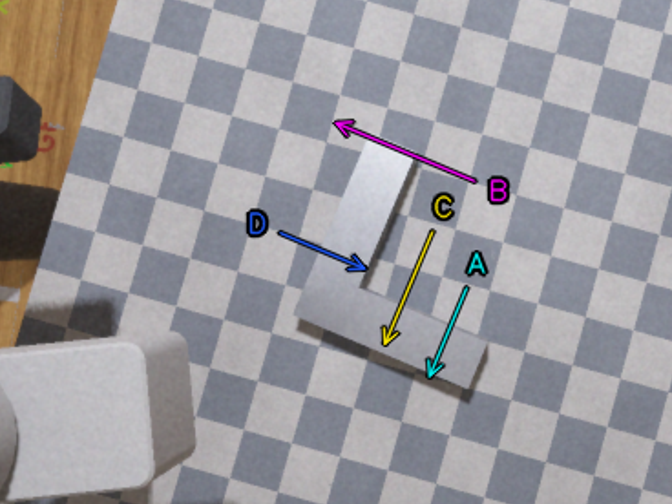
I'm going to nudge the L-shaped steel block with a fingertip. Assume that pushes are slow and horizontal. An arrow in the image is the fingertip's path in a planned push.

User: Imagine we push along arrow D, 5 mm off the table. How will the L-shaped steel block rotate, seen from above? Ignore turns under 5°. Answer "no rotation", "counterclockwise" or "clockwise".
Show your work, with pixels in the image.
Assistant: The push goes from [280, 232] to [364, 268].
In the image, it goes mostly right.
The center of mass is at [380, 276].
The push's line passes through the center of mass.
Pushing right, through the center of mass, slides it with almost no turn.
Answer: no rotation
